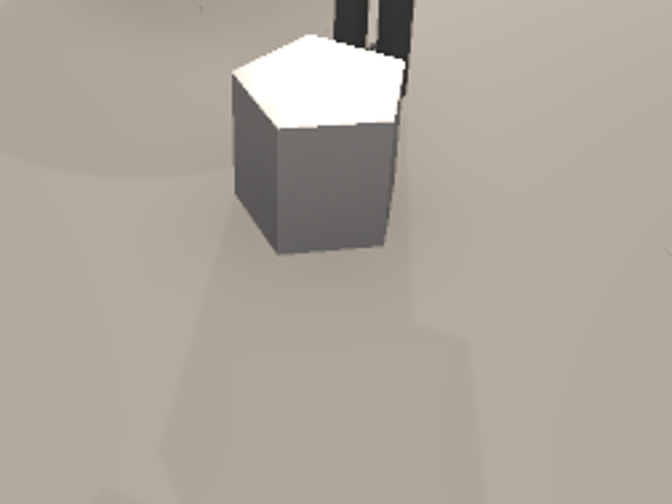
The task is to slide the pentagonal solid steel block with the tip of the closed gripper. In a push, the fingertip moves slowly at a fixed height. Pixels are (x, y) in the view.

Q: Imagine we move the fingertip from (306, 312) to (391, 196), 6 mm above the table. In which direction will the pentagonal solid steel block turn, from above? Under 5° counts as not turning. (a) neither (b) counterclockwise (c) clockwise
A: b

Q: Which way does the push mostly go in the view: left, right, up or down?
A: up
